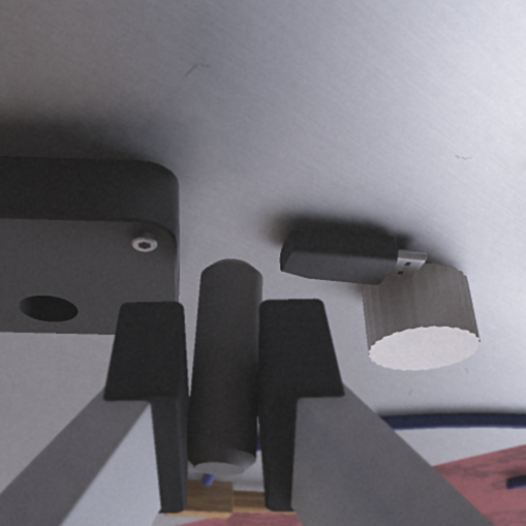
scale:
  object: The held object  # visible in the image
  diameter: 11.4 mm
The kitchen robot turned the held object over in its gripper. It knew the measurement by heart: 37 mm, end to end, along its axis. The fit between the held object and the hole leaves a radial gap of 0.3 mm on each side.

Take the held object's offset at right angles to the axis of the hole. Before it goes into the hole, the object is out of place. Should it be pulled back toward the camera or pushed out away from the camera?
Pushed out
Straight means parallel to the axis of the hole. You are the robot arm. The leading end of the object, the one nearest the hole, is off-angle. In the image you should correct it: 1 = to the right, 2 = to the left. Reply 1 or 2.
2
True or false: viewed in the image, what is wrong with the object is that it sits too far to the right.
True
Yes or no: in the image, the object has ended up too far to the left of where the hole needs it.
No
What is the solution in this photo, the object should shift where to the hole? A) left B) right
A
